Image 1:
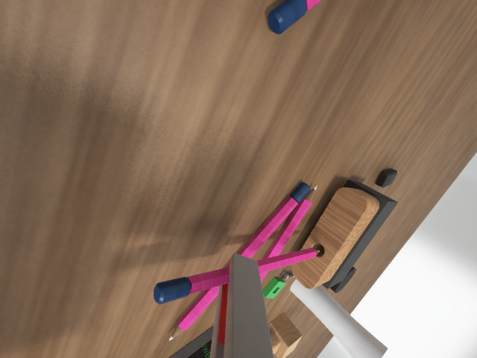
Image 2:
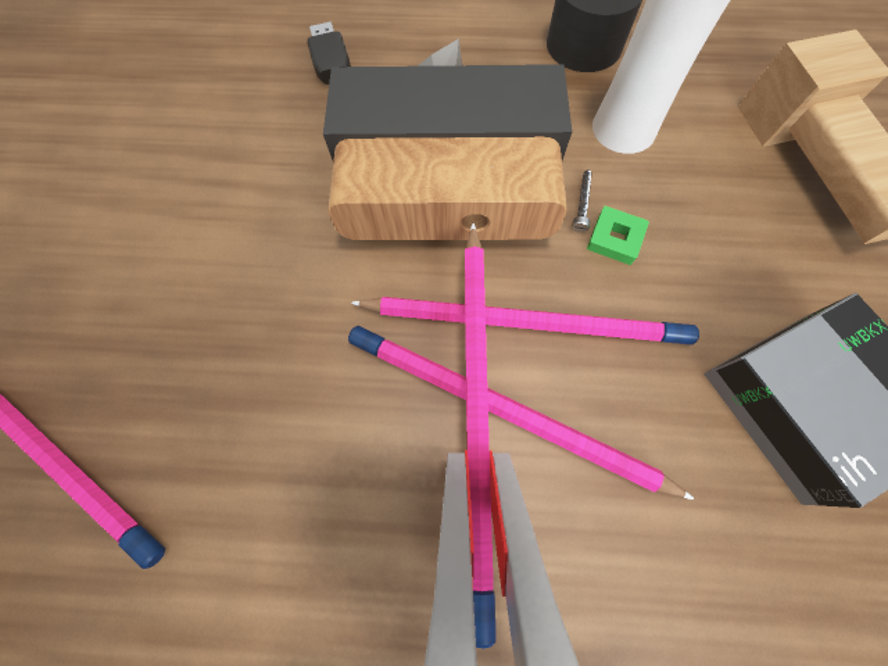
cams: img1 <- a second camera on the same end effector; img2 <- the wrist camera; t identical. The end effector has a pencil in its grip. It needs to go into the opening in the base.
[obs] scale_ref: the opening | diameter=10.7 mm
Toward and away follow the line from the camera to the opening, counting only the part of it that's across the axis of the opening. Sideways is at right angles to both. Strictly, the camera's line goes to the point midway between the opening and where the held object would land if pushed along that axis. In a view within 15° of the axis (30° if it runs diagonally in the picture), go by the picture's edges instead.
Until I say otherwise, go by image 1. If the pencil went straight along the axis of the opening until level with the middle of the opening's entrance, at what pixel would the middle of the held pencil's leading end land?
(320, 250)

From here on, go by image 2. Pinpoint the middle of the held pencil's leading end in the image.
(473, 223)

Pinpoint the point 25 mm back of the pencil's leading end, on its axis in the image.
(474, 280)

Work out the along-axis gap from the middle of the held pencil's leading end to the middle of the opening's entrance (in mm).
1.6 mm

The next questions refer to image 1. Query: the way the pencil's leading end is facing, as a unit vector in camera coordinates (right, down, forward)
[0.71, 0.10, 0.69]

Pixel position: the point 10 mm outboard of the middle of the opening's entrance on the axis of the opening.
(312, 251)

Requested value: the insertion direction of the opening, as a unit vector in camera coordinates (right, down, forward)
[0.71, 0.10, 0.69]

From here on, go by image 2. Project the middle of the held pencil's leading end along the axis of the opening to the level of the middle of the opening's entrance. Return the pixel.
(473, 220)

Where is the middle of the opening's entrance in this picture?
(475, 223)

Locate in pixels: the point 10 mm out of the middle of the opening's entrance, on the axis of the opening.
(475, 244)

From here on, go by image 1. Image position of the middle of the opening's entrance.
(317, 250)

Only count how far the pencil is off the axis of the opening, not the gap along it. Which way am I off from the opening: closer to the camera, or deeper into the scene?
Closer to the camera.

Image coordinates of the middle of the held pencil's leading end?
(319, 250)

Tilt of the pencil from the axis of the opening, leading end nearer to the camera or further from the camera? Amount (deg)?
0°
